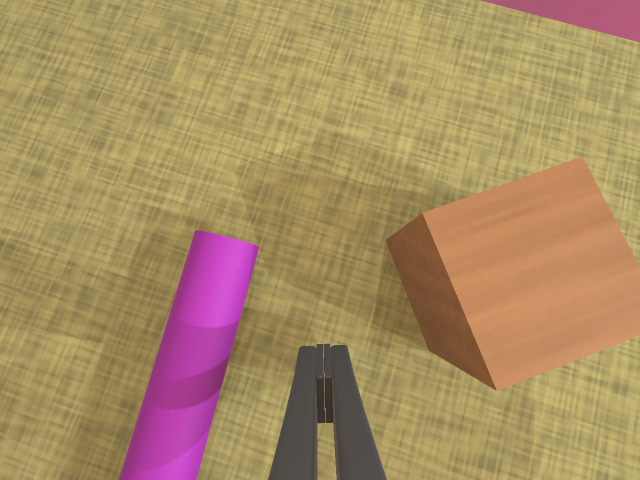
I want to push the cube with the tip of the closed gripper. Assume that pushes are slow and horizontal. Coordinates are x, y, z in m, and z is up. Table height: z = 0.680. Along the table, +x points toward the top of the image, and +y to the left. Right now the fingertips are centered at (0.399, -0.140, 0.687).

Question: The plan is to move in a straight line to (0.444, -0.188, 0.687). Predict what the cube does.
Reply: It slides, and turns clockwise by about 15° (seen from above).

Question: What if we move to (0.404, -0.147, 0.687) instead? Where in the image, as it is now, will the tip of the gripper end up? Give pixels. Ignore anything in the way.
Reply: (341, 351)

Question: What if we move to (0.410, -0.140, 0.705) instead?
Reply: (324, 342)
